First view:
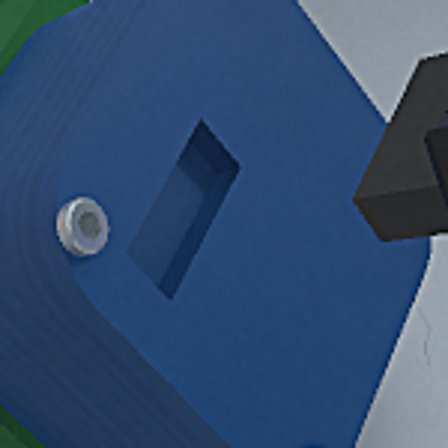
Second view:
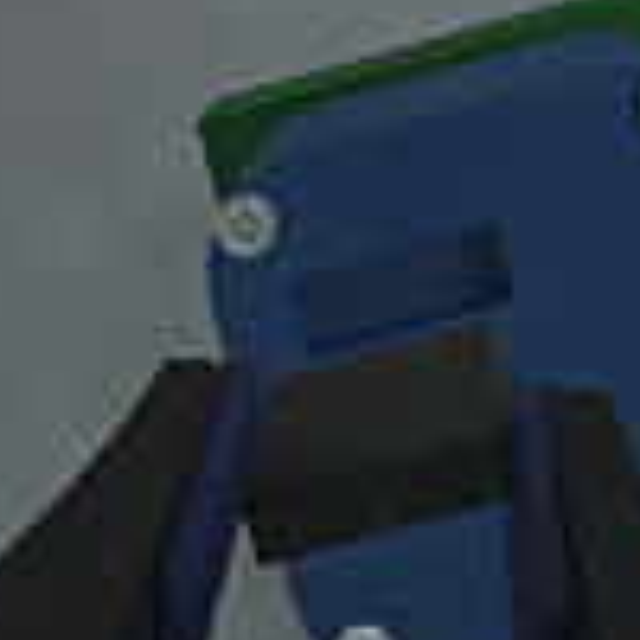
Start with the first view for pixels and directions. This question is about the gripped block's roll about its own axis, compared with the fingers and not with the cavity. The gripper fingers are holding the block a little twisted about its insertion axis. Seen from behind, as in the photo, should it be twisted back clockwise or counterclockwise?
Clockwise

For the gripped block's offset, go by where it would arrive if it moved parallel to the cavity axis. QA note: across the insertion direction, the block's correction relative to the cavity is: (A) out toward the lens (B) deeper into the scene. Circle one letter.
B

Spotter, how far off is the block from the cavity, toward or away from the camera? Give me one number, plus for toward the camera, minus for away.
+0.8 mm

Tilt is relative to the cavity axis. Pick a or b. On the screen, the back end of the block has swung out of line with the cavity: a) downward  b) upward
a

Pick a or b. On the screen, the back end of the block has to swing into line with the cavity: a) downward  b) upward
b

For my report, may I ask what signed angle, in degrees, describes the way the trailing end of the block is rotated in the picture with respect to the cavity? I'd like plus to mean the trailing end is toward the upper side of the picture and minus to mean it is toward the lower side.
-4.7°
